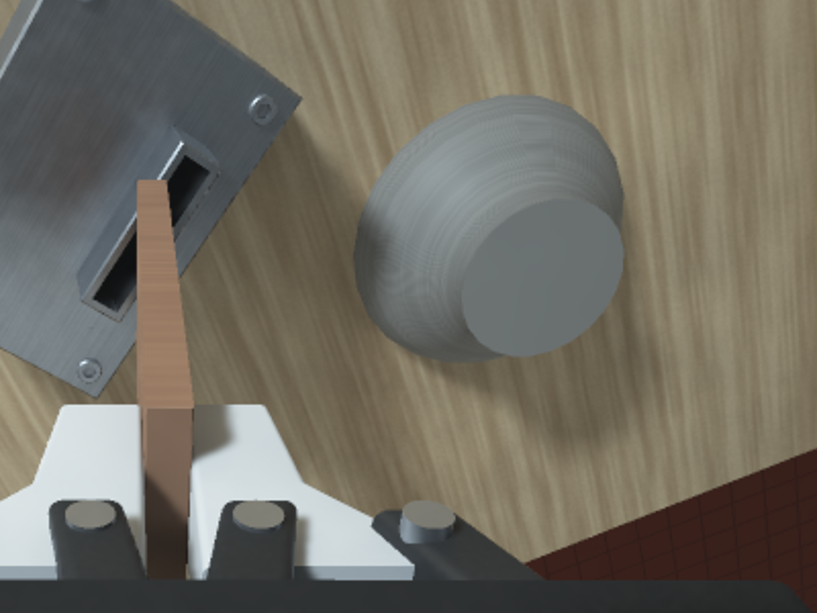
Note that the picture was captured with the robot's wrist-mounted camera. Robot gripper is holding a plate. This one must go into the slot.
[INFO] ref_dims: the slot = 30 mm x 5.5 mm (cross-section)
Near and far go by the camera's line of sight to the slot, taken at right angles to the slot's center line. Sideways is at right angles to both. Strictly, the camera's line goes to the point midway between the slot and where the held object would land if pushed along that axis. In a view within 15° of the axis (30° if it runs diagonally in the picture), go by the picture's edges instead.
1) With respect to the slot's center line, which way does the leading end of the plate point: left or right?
right
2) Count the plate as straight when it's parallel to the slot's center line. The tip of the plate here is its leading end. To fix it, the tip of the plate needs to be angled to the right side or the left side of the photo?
It needs to be angled to the left side.
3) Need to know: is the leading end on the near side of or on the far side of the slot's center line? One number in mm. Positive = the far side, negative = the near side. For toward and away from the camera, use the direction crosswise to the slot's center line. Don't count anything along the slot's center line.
4
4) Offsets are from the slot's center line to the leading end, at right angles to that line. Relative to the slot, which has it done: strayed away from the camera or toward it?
away
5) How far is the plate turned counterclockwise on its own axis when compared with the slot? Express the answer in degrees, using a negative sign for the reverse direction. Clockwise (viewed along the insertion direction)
33
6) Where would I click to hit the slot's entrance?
(149, 237)
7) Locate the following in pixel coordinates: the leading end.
(150, 263)
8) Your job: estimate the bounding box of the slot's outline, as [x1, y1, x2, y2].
[92, 154, 210, 313]
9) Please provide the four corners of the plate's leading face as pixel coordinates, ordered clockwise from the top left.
(137, 179), (166, 179), (162, 340), (136, 340)
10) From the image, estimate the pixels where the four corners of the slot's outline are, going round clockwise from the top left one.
(184, 154), (210, 171), (117, 313), (92, 298)
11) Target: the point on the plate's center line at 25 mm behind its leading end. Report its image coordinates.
(153, 318)
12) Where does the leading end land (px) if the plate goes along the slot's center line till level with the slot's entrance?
(148, 259)
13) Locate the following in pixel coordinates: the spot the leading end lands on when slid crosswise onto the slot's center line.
(151, 241)
